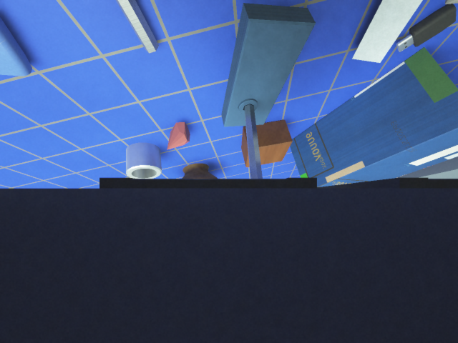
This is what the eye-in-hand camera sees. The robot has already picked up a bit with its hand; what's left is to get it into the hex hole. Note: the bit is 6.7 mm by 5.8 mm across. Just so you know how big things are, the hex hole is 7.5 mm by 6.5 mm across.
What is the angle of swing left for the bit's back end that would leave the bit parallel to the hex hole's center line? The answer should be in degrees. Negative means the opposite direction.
-7

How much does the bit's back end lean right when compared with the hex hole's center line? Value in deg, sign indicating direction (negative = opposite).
-7

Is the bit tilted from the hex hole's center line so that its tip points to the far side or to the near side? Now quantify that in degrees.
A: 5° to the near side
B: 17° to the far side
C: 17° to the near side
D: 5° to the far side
D

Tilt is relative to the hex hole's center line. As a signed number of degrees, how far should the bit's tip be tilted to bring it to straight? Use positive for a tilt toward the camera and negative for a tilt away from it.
+5°

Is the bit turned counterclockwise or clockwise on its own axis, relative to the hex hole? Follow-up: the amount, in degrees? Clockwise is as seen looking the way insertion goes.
Hard to tell from this view: somewhere between 8° clockwise and 28° counterclockwise. I'd look again from closer, or from another side.

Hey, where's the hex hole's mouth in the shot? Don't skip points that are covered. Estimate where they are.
(248, 107)

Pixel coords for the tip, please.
(248, 107)

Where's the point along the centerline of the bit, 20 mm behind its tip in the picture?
(251, 133)

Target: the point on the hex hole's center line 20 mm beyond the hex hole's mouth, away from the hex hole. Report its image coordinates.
(255, 134)

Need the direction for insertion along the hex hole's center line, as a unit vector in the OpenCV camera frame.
[-0.19, -0.91, 0.38]

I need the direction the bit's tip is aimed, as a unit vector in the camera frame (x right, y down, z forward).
[-0.04, -0.90, 0.43]

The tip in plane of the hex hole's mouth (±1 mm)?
yes

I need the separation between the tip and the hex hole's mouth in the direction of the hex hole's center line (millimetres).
0.6

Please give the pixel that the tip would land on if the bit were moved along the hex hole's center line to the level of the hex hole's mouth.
(248, 106)

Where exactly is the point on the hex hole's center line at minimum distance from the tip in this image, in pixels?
(248, 108)
